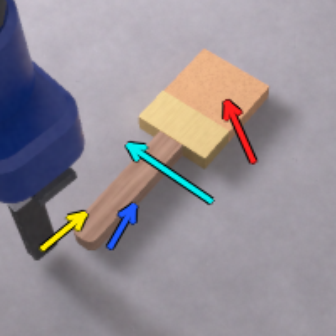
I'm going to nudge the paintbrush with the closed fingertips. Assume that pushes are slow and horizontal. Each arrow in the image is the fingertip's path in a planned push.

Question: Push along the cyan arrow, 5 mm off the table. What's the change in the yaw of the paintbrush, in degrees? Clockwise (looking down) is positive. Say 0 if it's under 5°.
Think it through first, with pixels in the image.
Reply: The push goes from (210, 200) to (129, 145).
In the image, it goes mostly left.
The center of mass is at (178, 135).
The push's line passes below the center of mass.
Pushing left, below the center of mass, turns it clockwise.
Answer: 27
